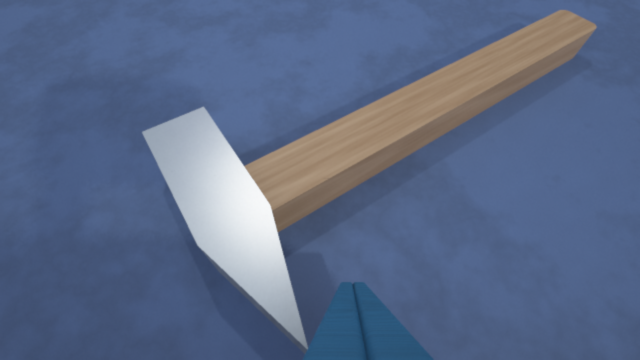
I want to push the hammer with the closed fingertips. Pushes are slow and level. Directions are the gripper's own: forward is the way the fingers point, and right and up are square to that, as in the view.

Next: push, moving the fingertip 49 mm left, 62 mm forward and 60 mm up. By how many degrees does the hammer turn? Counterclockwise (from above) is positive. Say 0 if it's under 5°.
47

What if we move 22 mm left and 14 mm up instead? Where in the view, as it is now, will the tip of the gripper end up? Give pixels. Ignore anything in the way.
[271, 251]

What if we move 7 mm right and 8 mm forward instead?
[373, 285]

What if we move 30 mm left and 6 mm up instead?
[243, 278]
